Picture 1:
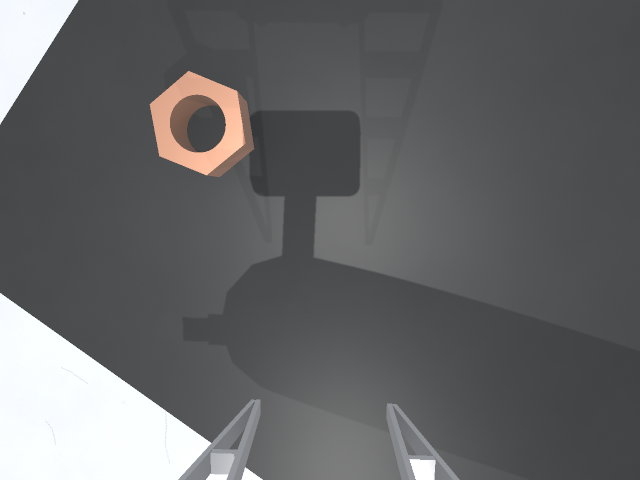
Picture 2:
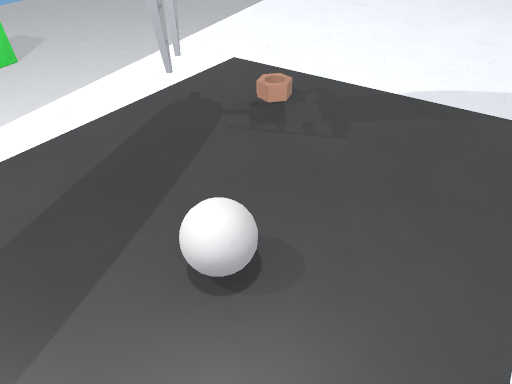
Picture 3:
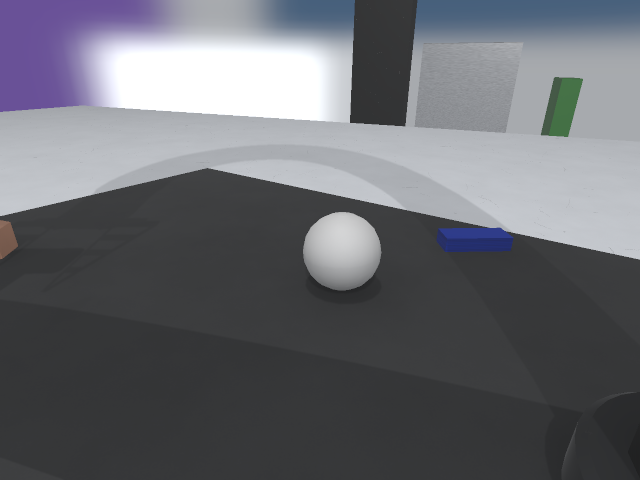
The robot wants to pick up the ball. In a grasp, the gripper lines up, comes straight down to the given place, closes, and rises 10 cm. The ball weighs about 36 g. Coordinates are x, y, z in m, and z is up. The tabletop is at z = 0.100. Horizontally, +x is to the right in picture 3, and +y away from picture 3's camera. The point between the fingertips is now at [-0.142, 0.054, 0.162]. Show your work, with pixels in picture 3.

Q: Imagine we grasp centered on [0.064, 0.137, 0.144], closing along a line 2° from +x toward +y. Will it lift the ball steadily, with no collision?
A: Open fingertips: [307, 211] and [376, 211]
Their height above the table: 0.044 m
Way in: clear.
Between the pads: nothing. They close 0.001 m short of it.
Answer: No.
